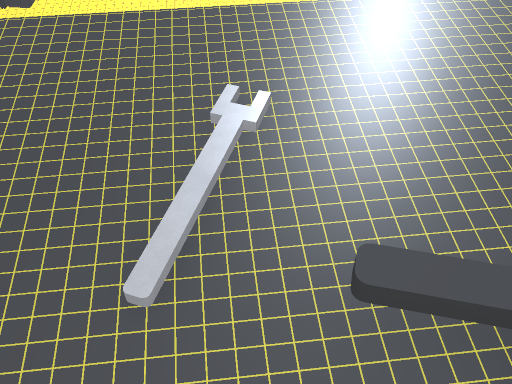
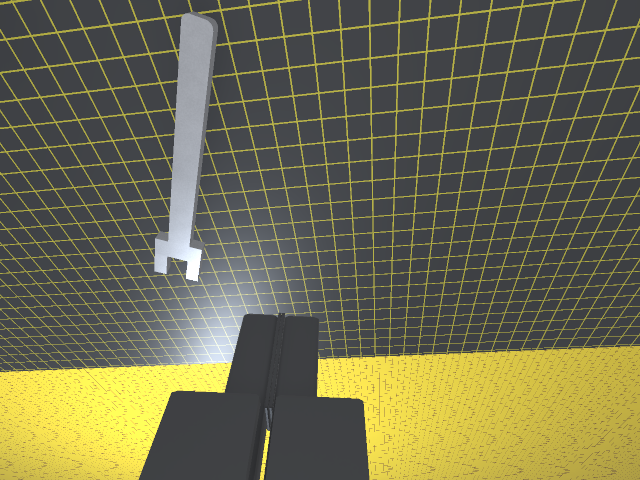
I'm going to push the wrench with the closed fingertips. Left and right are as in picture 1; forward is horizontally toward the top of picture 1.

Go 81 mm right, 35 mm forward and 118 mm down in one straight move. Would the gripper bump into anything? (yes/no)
yes
